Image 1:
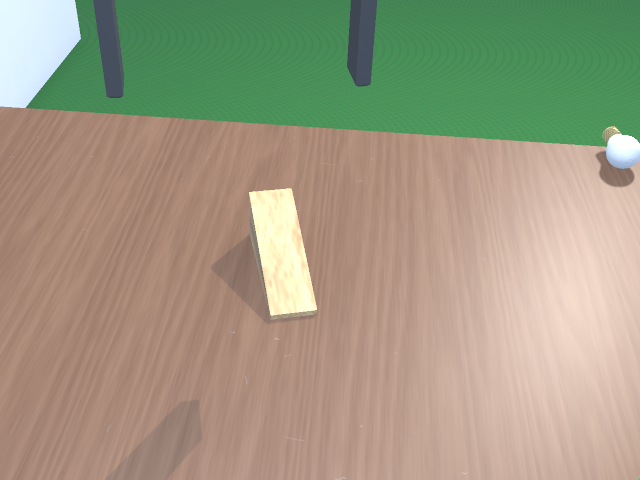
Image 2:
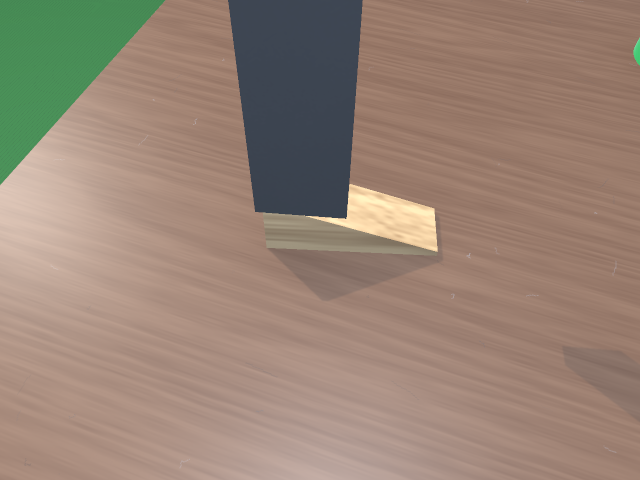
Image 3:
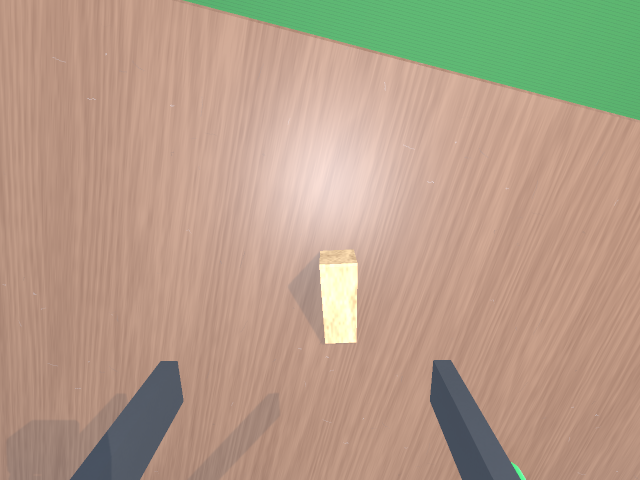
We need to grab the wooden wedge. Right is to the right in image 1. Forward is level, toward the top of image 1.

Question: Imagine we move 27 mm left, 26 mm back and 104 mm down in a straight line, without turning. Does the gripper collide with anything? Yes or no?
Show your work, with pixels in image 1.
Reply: Path of the gripper's tip: (240, 83) to (191, 281)
Height above the table: 109 mm to 5 mm
After 97 mm, a finger hits the wooden wedge at (299, 240).
Answer: Yes
